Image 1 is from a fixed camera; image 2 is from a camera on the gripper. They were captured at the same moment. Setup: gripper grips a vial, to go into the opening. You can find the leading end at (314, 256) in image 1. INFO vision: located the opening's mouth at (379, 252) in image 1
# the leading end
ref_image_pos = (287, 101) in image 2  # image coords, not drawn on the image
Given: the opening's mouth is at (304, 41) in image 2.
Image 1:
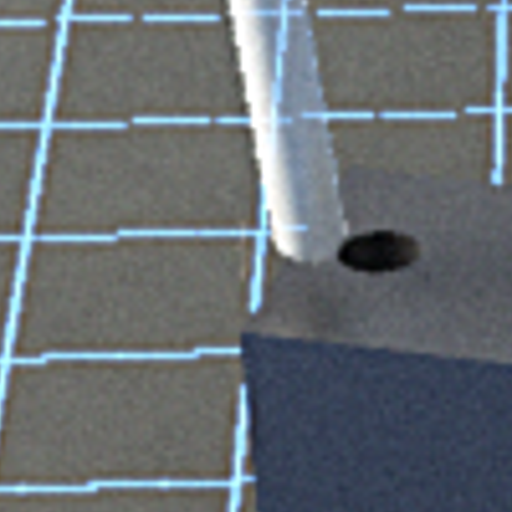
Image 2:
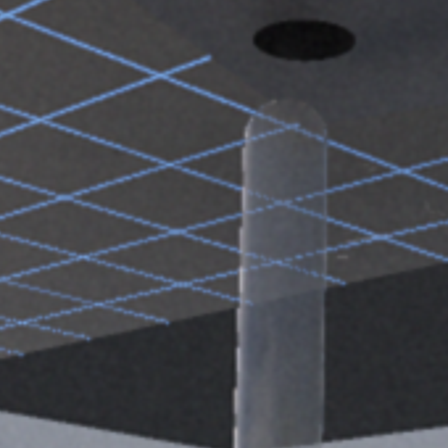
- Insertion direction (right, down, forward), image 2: [0.02, -0.94, 0.35]
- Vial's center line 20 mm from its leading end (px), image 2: (282, 298)
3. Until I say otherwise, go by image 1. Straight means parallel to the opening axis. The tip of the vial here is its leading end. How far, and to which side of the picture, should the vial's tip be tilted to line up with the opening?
4° to the left
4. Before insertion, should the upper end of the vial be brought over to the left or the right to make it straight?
right
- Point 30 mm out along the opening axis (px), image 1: (360, 27)
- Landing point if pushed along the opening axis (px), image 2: (287, 75)
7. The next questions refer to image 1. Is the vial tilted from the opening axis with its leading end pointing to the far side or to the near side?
Far side
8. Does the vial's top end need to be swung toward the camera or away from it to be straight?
The top end needs to be swung away from the camera.
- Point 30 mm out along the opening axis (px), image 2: (300, 348)
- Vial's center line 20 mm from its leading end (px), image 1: (288, 112)
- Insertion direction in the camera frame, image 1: [-0.01, 0.82, 0.58]
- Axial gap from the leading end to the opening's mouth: 2.7 mm
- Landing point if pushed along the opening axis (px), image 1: (316, 276)
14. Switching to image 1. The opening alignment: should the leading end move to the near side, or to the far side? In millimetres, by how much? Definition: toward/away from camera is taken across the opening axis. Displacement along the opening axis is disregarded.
Far side, 4.8 mm
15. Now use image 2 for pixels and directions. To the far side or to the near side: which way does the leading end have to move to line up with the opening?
Near side
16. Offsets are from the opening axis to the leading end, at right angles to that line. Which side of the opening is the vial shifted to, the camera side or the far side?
The far side, 8.8 mm.
